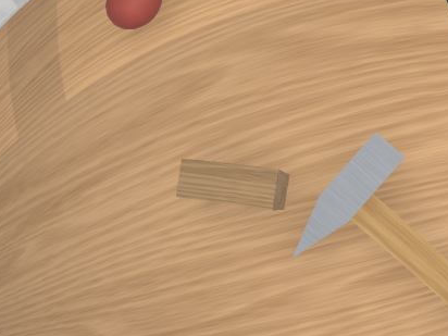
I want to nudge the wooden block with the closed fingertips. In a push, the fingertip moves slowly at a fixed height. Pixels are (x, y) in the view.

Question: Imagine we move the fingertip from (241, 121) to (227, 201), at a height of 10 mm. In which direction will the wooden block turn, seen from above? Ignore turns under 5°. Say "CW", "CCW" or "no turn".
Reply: CCW
